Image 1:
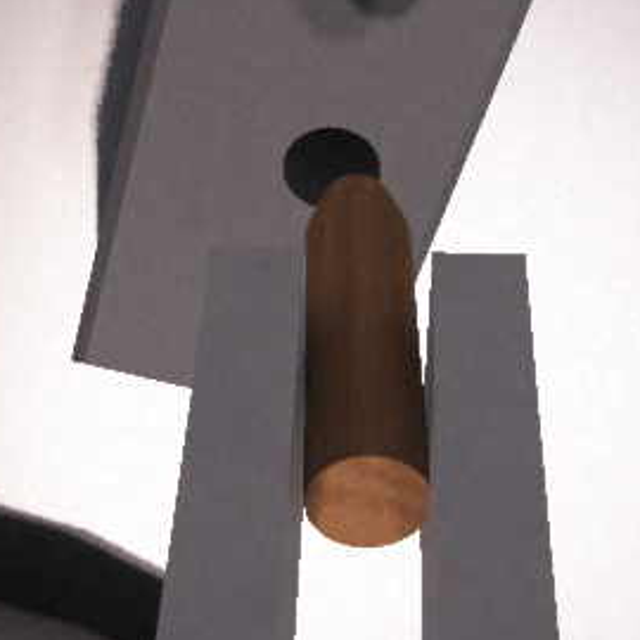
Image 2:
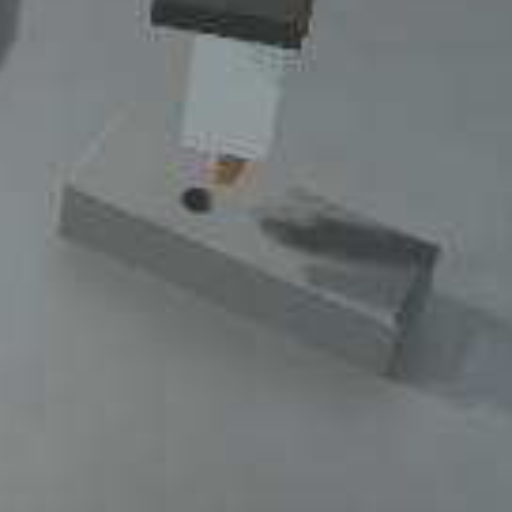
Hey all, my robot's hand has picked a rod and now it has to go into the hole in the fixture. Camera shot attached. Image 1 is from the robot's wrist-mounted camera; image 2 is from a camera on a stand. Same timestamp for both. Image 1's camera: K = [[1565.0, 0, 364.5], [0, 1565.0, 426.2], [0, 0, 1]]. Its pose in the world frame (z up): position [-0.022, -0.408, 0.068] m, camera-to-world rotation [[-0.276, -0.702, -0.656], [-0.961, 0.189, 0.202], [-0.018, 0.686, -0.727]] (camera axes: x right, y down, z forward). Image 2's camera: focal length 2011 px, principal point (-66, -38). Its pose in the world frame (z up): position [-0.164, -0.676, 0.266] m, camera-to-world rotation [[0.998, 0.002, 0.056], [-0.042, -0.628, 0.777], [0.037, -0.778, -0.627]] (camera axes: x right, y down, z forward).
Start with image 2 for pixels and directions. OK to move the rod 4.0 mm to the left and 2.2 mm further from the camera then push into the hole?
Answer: No. Swing the rod's rear end 3 deg further from the camera, pivoting on its tip. Then make that move, and push it straight in.

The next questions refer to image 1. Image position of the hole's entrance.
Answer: (331, 169)

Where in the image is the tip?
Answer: (356, 203)

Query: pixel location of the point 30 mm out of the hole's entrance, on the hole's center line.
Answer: (315, 444)

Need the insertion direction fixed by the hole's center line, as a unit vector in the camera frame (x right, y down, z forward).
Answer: [0.02, -0.69, 0.73]

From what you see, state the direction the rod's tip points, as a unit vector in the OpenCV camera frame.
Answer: [-0.03, -0.67, 0.74]

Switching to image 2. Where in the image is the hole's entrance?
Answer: (198, 200)

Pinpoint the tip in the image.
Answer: (223, 176)

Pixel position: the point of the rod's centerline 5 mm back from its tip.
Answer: (227, 159)

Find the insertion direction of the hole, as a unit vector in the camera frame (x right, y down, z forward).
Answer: [-0.04, 0.78, 0.63]

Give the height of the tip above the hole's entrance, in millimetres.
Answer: 10.2

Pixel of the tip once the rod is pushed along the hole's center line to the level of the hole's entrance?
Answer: (217, 211)

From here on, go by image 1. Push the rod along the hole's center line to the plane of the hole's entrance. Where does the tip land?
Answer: (359, 123)

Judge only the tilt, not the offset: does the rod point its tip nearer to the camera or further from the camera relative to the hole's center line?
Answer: Further
